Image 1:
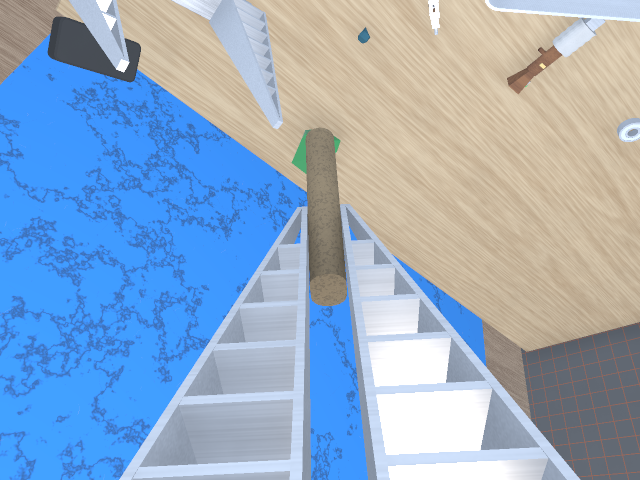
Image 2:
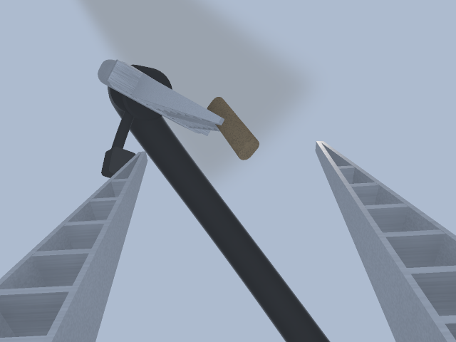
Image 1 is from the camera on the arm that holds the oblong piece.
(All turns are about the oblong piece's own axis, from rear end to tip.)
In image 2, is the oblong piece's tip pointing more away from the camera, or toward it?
toward
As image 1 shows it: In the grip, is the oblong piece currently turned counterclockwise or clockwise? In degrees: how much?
0 degrees
